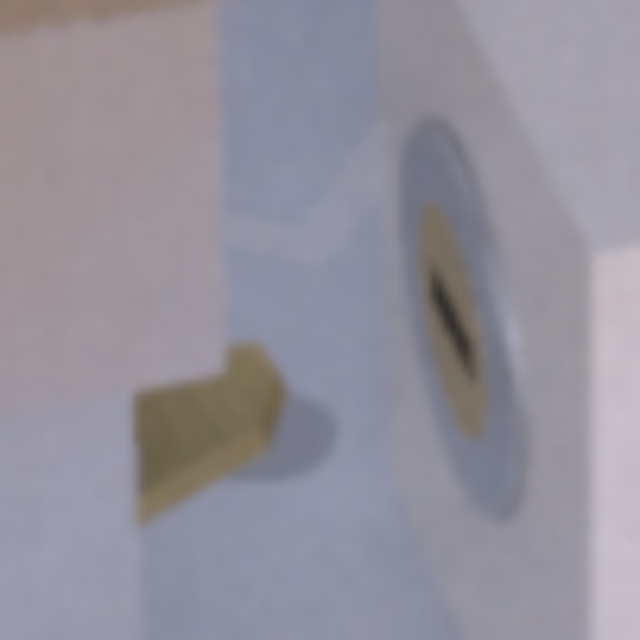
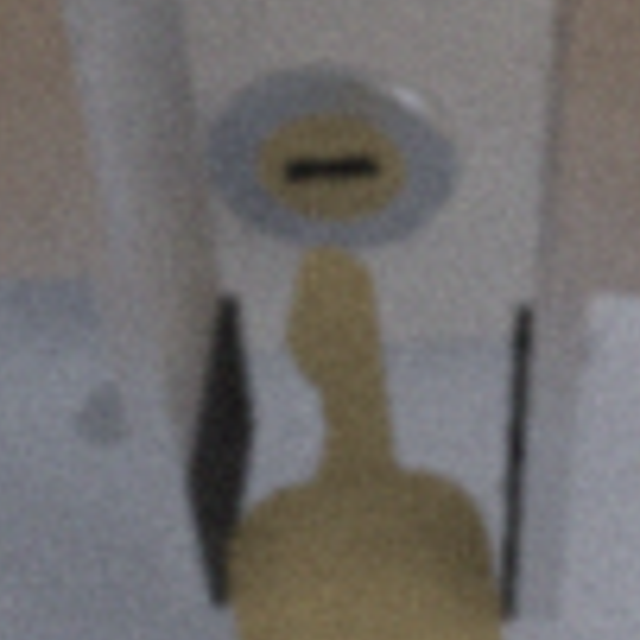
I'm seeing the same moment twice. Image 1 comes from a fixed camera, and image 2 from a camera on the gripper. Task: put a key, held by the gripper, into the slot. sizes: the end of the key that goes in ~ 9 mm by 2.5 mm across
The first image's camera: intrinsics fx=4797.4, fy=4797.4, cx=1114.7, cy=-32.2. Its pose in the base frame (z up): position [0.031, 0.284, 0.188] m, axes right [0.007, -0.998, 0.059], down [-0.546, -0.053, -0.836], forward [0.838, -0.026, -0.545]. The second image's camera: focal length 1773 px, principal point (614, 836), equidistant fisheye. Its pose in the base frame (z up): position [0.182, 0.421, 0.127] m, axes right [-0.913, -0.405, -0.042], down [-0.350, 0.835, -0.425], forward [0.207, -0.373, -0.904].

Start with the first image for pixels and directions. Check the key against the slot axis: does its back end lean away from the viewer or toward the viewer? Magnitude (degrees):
Away, 3°
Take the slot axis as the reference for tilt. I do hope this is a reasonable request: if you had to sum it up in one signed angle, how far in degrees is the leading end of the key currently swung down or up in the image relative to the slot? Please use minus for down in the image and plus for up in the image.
+20°
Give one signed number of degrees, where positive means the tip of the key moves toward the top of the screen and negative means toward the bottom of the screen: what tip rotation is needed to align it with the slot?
-20
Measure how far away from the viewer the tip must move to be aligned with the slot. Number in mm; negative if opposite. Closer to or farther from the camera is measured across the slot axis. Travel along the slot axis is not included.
0
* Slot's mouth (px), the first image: (452, 321)
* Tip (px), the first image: (273, 367)
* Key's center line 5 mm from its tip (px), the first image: (201, 409)
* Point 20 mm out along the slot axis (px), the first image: (127, 385)
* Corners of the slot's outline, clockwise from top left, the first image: (429, 255), (474, 346), (474, 388), (430, 296)
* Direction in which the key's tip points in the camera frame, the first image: [0.82, -0.49, 0.29]
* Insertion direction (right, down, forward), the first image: [0.92, -0.16, 0.35]
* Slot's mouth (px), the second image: (331, 168)
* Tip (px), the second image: (321, 252)
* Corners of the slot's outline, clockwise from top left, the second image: (280, 160), (376, 154), (381, 177), (286, 183)
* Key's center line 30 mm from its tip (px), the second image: (358, 544)
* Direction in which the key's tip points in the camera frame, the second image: [-0.16, -0.98, 0.14]
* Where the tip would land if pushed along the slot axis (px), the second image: (334, 173)
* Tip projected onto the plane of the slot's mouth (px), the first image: (453, 331)
